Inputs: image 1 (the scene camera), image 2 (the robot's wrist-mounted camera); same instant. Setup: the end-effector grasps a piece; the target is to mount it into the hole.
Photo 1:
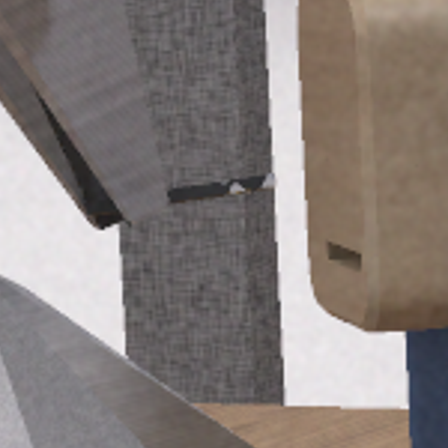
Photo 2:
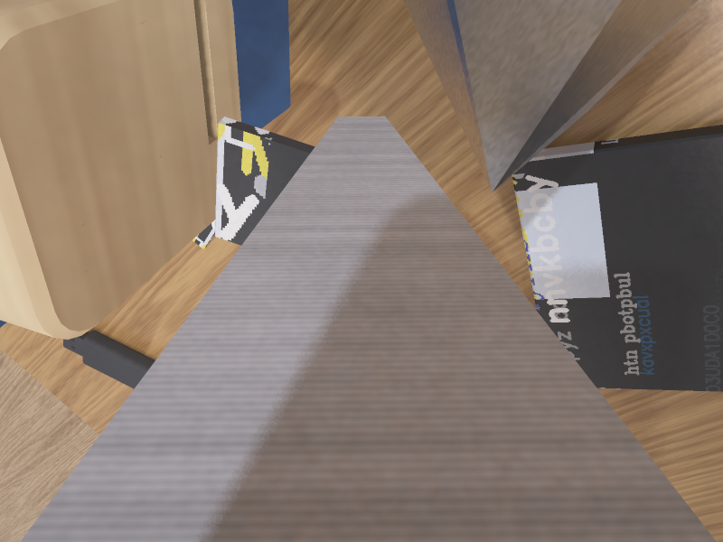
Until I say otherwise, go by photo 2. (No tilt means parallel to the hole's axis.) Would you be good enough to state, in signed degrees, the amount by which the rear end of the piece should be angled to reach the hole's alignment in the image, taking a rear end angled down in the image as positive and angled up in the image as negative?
-7°
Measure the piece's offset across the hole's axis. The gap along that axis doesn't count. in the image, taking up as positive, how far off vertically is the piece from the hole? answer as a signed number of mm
-17.2 mm
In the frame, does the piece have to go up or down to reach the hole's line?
It has to go up in the frame.
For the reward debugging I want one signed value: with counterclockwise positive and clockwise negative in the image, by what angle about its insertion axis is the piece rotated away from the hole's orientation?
6°
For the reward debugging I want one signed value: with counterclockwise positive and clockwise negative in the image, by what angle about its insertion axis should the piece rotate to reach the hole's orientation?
-6°
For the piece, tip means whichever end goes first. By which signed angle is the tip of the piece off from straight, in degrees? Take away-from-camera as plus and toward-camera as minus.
-10°
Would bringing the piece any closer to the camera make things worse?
Yes
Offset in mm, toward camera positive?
5.2 mm
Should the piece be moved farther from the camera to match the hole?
Yes
